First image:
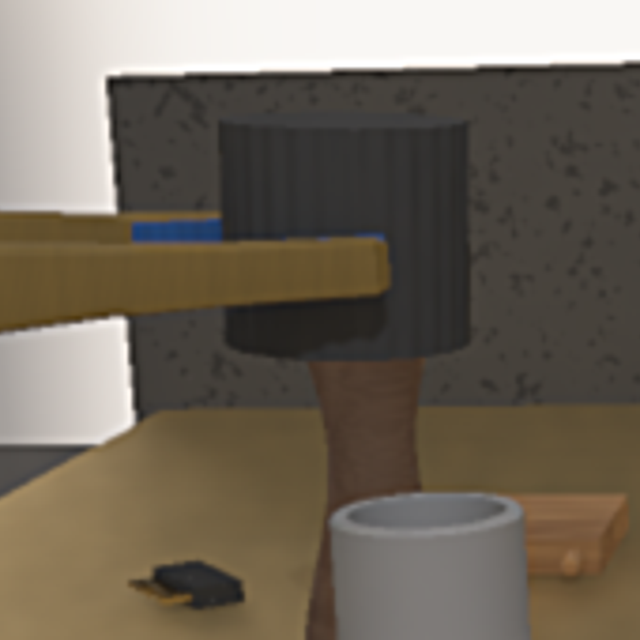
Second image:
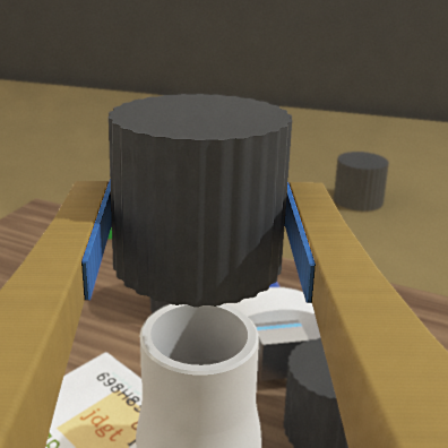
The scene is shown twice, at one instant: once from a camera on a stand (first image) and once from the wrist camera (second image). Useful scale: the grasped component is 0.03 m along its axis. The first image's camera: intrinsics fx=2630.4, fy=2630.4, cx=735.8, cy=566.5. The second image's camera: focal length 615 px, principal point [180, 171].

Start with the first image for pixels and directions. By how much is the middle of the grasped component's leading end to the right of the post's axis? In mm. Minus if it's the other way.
-9.3
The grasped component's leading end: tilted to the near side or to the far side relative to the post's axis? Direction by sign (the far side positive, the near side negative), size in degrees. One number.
1
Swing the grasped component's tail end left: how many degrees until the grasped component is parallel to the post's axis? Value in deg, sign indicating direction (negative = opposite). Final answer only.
3
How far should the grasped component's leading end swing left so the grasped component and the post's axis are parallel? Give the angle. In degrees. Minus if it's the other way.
-3
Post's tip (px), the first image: [426, 511]
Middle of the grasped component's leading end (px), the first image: [348, 342]
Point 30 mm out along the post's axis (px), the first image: [414, 295]
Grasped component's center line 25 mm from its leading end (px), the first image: [345, 157]
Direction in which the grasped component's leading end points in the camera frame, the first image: [-0.02, 0.97, 0.23]
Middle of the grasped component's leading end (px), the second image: [196, 261]
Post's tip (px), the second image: [199, 332]
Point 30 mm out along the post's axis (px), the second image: [200, 213]
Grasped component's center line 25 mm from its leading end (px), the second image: [199, 140]
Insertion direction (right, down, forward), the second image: [0.01, 0.92, 0.38]
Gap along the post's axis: 24.1 mm
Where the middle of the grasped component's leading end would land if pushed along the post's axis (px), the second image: [196, 359]
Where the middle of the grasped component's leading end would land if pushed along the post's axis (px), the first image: [359, 515]
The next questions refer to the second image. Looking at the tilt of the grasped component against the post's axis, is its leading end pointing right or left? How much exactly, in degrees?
Left, 1 deg
